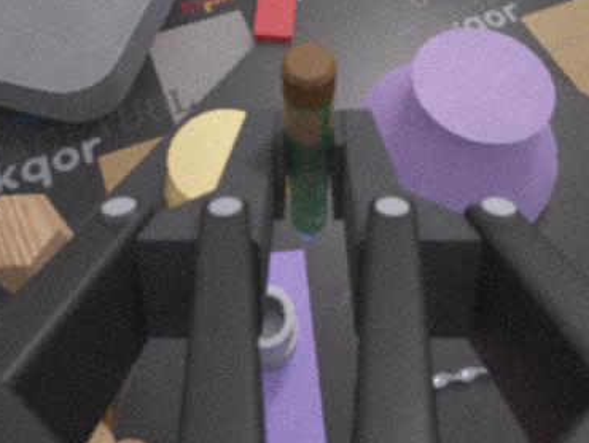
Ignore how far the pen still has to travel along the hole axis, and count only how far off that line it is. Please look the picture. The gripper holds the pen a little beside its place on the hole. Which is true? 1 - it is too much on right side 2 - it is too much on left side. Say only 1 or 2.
1
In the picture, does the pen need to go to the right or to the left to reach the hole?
It needs to go to the left.
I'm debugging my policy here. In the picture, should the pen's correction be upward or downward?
Upward
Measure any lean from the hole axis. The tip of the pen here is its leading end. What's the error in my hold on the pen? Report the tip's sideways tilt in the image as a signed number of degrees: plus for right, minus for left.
2°
